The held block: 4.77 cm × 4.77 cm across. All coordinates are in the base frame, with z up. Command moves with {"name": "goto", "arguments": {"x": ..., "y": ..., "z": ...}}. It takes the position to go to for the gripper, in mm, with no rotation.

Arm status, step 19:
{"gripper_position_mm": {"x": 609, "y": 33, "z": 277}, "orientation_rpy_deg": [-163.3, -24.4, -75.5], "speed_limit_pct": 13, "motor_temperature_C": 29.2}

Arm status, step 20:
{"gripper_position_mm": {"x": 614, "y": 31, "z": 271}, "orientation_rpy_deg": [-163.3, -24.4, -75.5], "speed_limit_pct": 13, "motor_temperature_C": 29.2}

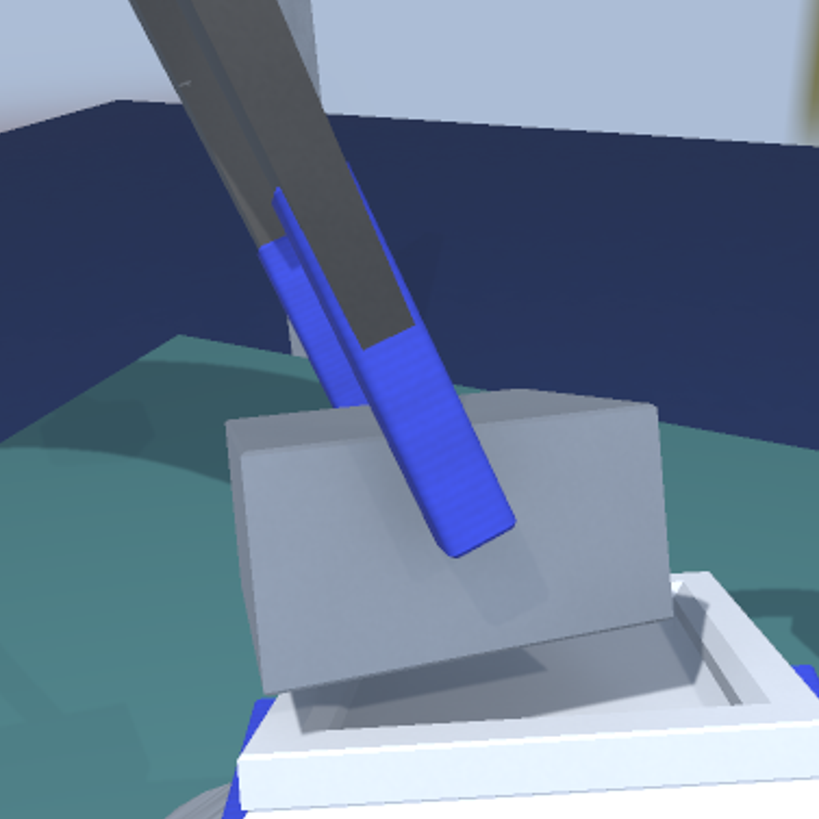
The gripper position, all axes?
{"x": 614, "y": 31, "z": 271}
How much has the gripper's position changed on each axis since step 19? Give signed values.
{"x": 5, "y": -2, "z": -6}
